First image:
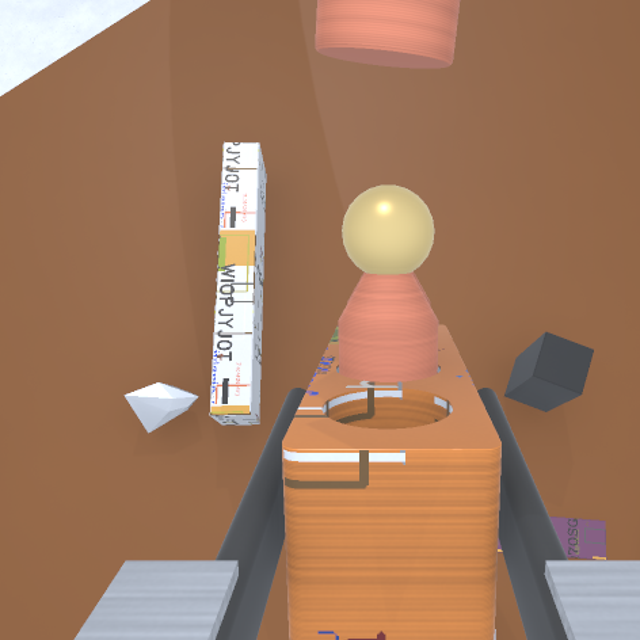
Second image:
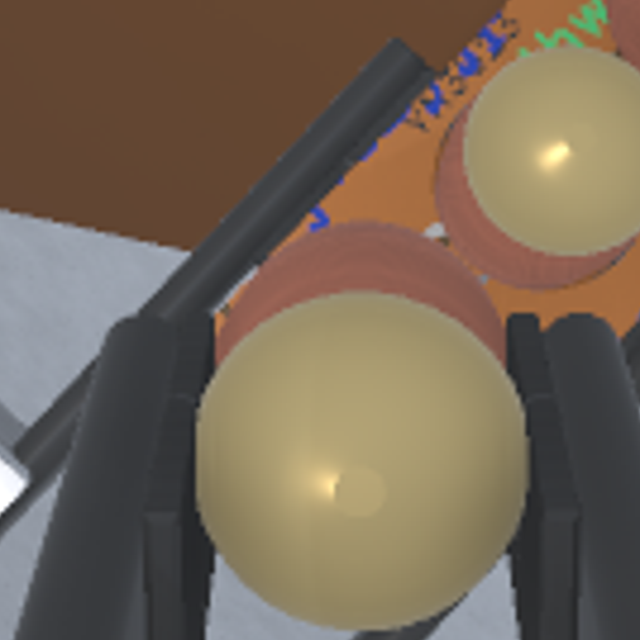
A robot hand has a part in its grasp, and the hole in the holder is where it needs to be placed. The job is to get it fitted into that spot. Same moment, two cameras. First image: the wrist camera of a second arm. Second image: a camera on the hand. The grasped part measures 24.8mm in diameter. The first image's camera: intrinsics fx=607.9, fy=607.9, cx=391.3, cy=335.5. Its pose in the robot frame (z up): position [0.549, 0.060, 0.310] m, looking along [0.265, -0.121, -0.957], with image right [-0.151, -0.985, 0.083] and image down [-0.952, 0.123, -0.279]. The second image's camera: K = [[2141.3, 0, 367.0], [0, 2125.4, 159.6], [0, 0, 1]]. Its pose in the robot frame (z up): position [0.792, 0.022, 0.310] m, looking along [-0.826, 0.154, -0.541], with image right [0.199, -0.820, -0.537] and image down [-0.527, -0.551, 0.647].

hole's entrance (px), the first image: (387, 406)
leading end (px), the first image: (383, 58)
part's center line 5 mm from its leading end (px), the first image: (386, 28)
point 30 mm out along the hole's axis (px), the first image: (387, 256)
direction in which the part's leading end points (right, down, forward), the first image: [-0.10, 0.95, 0.31]
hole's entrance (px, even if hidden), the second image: (368, 369)
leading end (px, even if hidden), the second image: (364, 358)
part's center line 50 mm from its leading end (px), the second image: (360, 460)
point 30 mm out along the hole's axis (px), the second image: (369, 366)
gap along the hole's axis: 65.5 mm
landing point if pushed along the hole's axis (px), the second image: (363, 367)
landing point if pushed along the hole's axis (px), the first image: (384, 406)
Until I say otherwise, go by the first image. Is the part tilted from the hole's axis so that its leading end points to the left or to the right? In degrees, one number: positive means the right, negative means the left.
-5.5
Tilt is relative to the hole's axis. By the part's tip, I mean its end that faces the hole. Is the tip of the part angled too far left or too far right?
Too far left
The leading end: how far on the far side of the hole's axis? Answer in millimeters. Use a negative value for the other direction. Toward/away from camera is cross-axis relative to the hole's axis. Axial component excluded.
-0.2
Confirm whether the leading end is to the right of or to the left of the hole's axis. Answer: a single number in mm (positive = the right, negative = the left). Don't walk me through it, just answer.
-0.6
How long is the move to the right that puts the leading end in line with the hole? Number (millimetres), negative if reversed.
0.6
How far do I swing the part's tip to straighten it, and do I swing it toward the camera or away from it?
6.7°, toward the camera
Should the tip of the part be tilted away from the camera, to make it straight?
No
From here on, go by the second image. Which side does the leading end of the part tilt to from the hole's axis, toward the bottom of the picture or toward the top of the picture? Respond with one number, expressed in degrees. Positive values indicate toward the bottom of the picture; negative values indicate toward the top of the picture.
-8.6
